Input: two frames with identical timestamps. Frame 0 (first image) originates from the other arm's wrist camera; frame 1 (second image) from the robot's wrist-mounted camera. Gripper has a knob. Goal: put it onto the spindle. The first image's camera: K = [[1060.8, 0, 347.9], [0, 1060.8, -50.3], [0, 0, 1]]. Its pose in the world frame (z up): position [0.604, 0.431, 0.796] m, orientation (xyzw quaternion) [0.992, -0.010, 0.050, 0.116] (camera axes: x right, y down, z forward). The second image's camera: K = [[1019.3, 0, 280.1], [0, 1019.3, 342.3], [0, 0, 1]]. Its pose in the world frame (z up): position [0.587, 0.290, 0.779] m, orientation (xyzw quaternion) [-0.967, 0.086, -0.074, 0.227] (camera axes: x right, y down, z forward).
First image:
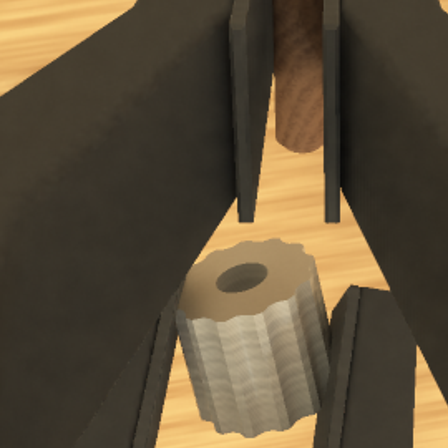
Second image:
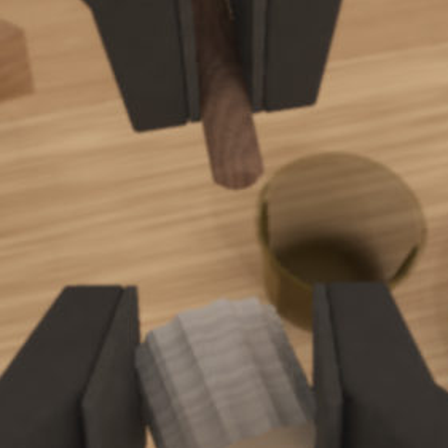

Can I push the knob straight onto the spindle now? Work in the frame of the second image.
Not yet. Tilt the knob's back end 11° to the left and 4° further from the camera, pivoting on its leading end. Shift the knob 9.2 mm to the right and 1.5 mm nearer to the camera. Then slide it straight on.
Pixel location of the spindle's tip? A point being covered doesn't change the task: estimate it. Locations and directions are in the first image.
(302, 144)
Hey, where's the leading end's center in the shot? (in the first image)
(242, 277)
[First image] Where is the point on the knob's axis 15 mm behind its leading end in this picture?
(264, 367)
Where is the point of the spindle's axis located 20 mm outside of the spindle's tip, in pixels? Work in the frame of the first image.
(304, 271)
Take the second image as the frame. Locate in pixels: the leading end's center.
(202, 343)
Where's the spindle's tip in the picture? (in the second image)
(239, 181)
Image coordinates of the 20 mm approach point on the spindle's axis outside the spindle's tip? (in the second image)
(266, 310)
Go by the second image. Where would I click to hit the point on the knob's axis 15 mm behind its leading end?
(243, 441)
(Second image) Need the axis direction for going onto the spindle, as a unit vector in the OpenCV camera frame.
[-0.19, -0.91, 0.36]
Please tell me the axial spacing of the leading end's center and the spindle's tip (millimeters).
22.3 mm
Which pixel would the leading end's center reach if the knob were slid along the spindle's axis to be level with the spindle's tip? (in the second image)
(176, 198)
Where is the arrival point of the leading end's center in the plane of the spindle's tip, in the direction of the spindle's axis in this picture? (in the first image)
(237, 137)
